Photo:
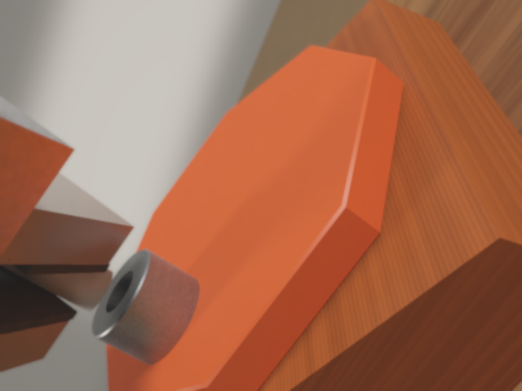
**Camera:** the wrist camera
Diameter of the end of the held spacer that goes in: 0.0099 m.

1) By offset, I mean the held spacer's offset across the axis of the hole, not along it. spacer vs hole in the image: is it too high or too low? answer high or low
low
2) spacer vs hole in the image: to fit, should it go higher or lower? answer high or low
high
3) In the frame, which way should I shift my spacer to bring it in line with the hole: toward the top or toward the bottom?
top
